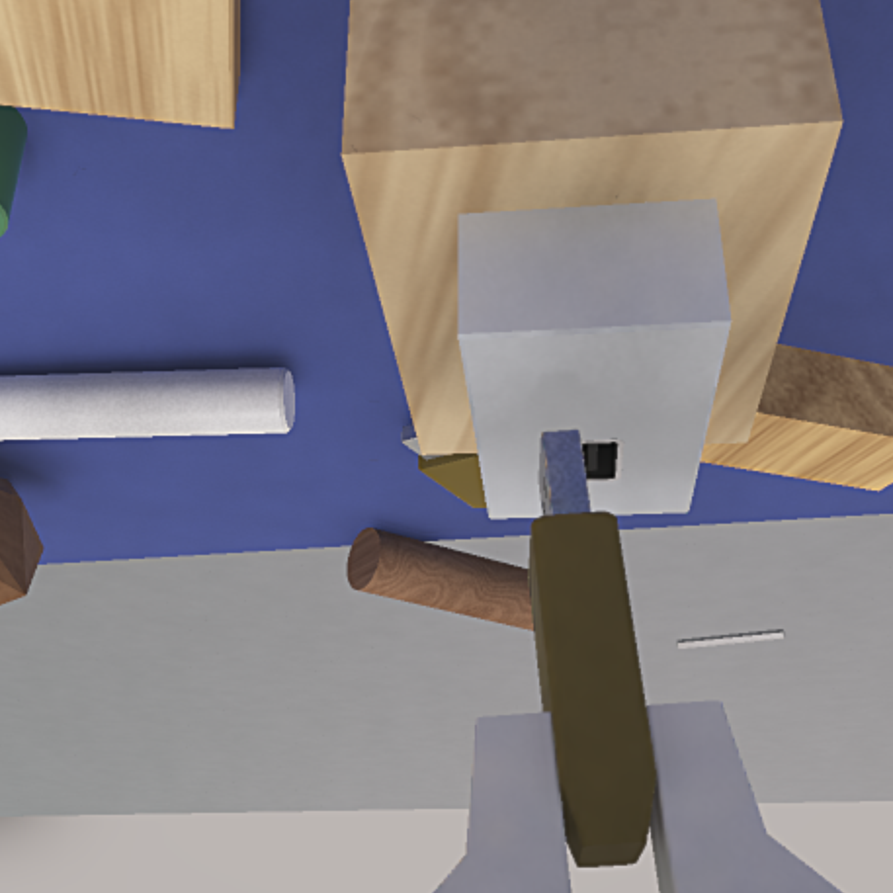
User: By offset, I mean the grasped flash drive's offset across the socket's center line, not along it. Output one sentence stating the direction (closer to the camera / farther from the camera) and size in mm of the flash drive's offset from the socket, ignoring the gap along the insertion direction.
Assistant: The flash drive is 27.0 mm closer to the camera.

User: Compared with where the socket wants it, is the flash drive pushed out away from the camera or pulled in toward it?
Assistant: Pulled in

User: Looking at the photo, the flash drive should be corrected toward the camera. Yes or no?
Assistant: No

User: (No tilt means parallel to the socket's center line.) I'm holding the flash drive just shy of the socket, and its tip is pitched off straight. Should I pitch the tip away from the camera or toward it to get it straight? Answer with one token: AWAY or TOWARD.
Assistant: TOWARD

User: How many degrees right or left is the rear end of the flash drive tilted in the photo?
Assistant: 4° right.

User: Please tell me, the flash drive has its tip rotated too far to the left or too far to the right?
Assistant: Too far to the left.

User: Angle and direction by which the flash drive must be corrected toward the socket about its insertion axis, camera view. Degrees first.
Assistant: 3° counterclockwise

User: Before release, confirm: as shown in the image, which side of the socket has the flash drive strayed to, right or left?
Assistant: Left
